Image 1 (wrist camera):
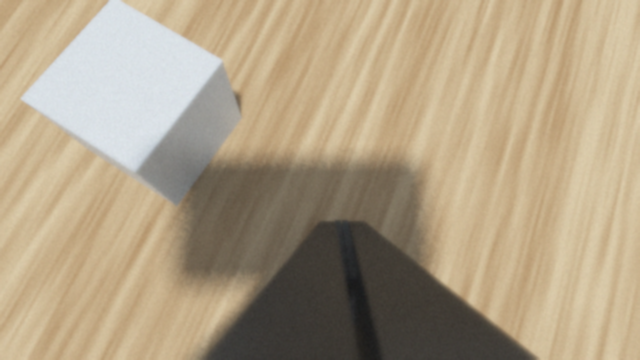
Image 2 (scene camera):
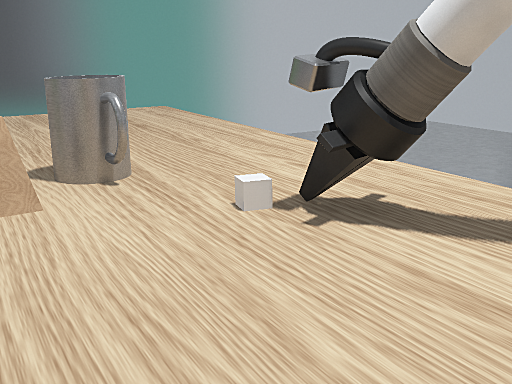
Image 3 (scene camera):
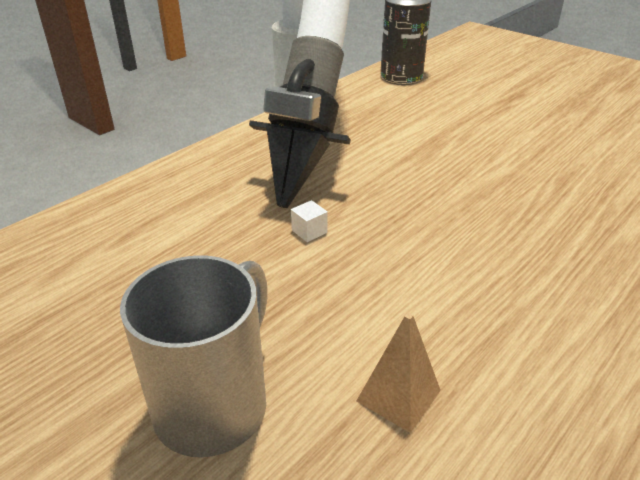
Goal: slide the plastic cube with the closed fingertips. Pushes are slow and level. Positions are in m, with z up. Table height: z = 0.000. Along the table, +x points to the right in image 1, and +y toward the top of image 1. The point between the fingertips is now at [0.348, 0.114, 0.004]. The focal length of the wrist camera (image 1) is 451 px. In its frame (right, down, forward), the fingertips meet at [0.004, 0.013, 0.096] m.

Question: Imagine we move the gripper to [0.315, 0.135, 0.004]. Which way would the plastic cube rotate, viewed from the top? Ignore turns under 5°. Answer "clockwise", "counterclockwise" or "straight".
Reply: straight
